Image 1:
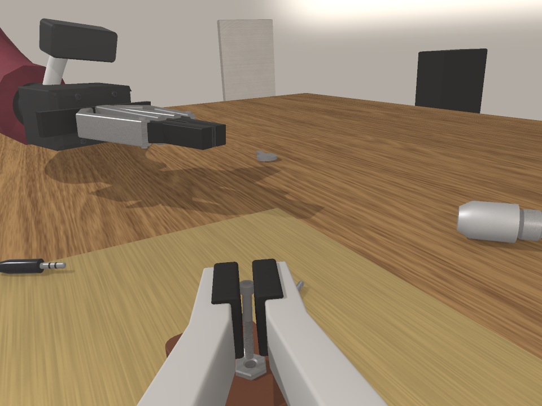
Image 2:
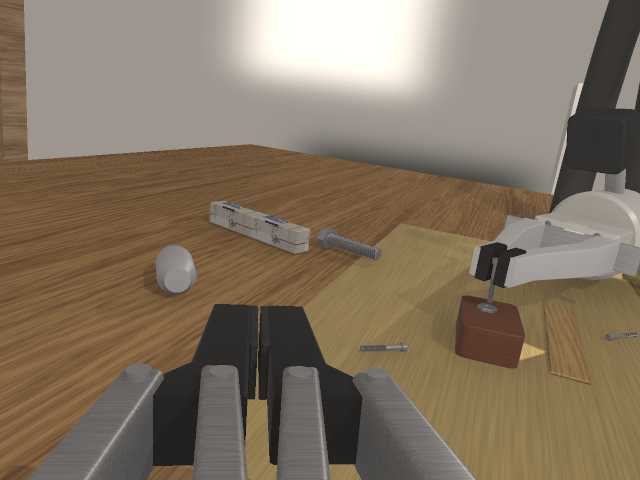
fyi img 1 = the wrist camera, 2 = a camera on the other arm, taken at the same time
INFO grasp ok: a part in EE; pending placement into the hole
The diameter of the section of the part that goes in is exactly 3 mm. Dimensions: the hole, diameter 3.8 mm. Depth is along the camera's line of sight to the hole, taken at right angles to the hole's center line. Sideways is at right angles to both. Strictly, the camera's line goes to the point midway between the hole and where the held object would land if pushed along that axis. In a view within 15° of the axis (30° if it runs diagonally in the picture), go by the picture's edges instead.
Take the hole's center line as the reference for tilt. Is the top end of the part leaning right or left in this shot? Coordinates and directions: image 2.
Left.
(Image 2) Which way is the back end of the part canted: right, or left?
It's canted left.
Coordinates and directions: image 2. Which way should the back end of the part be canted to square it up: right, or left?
It should be canted right.
